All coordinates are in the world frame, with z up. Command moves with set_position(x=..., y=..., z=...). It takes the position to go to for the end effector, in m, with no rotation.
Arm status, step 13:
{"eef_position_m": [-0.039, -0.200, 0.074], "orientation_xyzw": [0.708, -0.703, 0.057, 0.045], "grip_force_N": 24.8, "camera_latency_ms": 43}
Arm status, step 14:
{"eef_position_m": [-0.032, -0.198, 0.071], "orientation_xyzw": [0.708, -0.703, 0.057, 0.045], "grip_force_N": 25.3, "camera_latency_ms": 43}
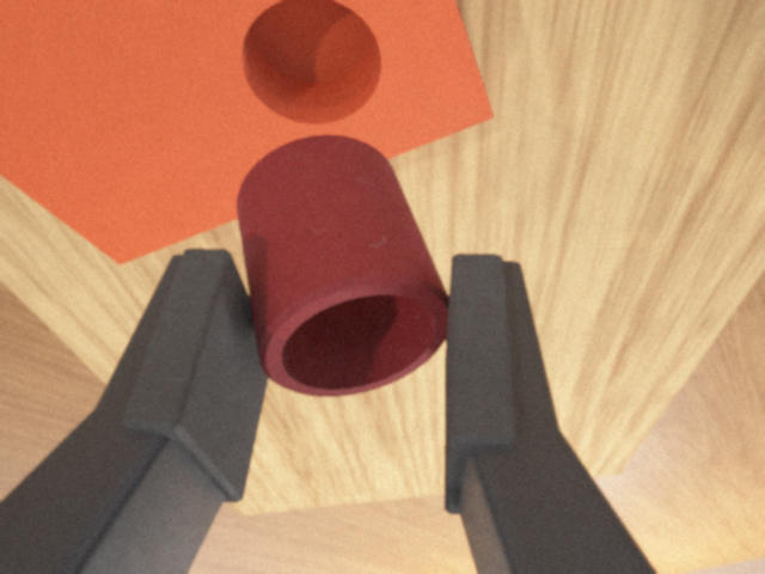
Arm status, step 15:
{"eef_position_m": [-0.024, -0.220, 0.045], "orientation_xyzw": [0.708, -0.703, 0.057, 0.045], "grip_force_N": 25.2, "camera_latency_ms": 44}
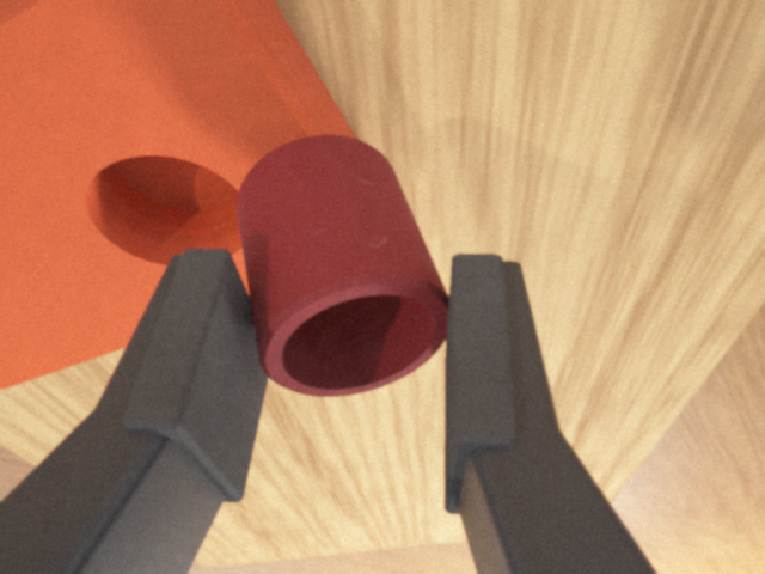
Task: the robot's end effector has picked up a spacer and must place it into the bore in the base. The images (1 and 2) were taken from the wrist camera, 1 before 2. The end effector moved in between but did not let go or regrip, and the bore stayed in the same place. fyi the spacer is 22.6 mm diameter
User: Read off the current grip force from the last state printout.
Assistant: 25.2 N
